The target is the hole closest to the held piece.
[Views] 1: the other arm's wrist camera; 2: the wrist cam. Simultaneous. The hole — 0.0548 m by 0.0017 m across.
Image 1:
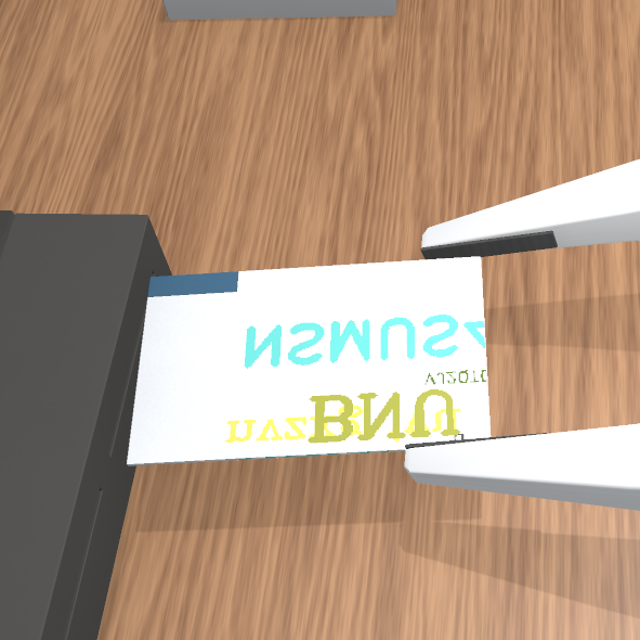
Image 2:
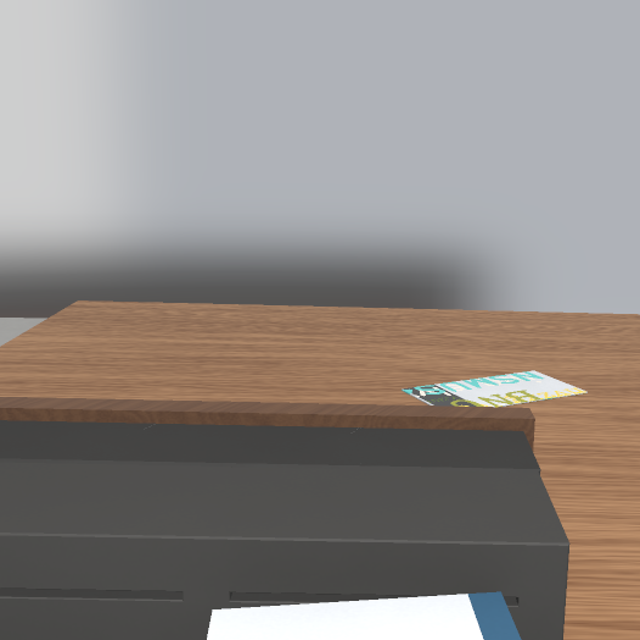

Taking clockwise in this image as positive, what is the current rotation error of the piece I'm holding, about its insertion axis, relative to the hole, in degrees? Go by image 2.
-2.4°
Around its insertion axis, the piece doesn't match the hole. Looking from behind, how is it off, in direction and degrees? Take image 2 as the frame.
Counter-clockwise by 2.4°
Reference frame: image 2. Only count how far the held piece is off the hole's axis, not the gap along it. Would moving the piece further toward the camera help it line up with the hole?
No
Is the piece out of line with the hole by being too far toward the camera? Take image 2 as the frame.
Yes
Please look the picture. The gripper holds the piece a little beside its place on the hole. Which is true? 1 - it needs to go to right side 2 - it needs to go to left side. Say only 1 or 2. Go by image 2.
1
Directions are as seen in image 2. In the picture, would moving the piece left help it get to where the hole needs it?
No
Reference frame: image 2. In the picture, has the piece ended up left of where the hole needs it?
Yes
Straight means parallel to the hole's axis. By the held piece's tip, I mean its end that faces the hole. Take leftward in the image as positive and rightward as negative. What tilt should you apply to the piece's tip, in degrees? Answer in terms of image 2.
-4.6°
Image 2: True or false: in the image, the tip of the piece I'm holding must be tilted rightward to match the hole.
True
